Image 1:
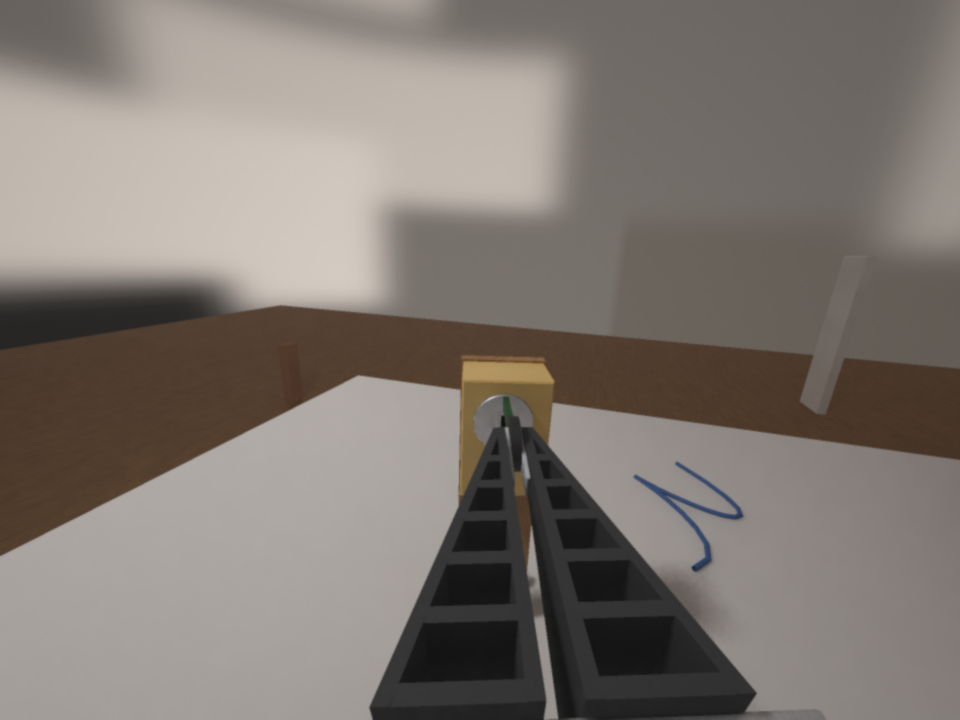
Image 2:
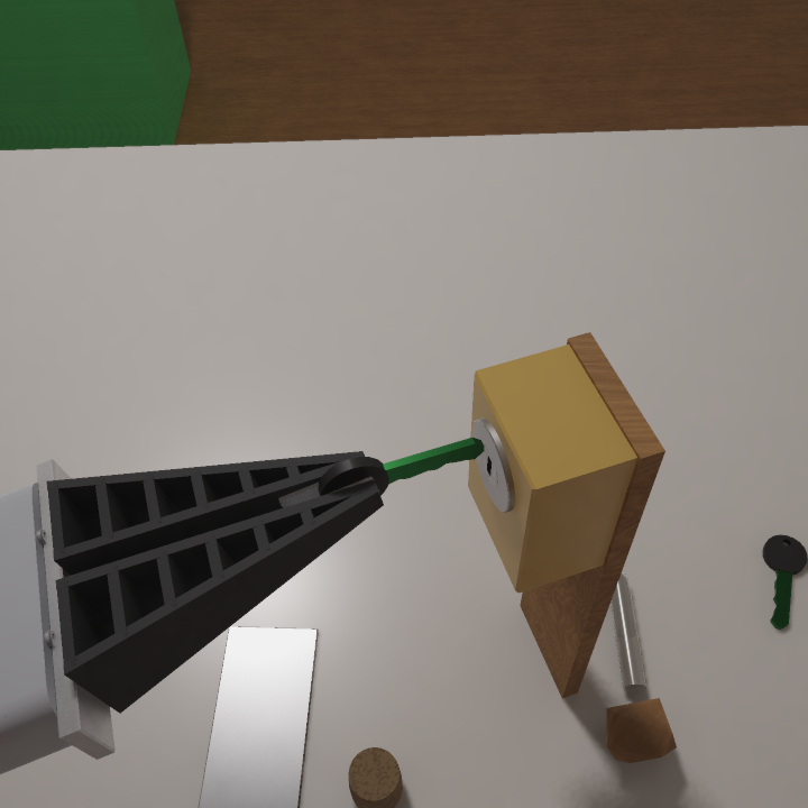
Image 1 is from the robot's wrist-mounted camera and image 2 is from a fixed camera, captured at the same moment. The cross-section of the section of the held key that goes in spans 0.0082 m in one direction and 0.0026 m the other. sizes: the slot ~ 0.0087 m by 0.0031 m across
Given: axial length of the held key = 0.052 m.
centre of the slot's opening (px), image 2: [489, 466]
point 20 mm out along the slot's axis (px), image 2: [430, 484]
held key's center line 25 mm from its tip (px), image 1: [510, 424]
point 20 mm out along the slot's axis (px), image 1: [507, 442]
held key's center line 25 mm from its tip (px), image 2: [405, 468]
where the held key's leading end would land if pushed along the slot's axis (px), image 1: [504, 400]

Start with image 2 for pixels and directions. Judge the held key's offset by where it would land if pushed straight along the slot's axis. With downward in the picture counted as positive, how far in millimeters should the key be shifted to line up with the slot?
+6.7 mm

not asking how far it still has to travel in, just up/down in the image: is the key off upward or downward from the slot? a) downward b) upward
b
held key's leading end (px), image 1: [505, 402]
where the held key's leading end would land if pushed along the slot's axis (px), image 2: [491, 443]

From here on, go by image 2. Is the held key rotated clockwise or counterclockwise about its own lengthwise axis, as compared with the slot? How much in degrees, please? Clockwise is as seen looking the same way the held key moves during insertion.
2.2° counterclockwise

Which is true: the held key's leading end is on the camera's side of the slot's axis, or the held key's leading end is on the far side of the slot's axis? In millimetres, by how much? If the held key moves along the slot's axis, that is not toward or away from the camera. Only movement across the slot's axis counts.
10.9 mm to the camera's side

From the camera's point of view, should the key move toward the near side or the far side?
Toward the far side.
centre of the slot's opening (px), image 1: [503, 423]
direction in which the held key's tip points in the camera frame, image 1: [-0.04, -0.30, 0.95]
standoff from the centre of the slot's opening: 2.9 mm
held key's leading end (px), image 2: [482, 445]

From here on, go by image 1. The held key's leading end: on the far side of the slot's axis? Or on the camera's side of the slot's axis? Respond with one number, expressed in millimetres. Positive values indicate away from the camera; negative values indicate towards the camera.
-12.5

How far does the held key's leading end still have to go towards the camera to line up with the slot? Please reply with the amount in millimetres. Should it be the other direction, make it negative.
-12.5
